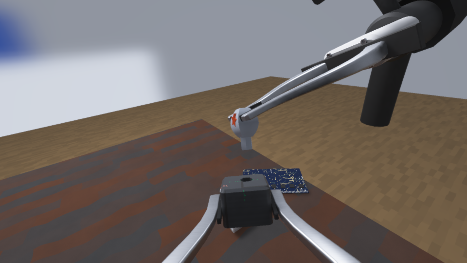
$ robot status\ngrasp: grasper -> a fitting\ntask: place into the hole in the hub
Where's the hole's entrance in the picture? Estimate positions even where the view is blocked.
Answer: (246, 179)
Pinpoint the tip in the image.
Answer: (247, 149)
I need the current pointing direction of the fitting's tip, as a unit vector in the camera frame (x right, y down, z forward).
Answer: [0.12, 0.99, -0.01]
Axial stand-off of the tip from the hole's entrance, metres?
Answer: 0.0220 m
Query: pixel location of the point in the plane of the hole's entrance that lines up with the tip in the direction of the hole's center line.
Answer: (249, 179)
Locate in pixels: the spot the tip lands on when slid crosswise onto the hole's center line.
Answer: (243, 149)
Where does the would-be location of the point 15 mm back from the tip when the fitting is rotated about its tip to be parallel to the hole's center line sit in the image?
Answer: (245, 128)
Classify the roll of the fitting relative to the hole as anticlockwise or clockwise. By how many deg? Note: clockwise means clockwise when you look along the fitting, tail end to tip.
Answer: Unclear from this view: somewhere between 5° anticlockwise and 44° anticlockwise. I'd look again from closer, or from another side.
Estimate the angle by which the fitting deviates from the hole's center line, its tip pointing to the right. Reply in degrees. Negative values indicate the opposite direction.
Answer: +1
